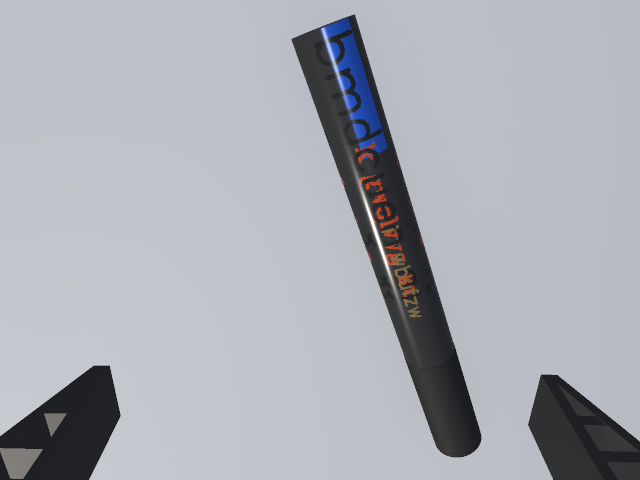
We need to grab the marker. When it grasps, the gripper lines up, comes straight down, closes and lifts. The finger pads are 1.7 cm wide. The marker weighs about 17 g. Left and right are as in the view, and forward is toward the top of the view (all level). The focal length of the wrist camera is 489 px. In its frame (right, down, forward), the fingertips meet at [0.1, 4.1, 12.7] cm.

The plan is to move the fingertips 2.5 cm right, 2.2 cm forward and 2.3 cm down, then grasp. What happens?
It slips out of the fingers as they lift.
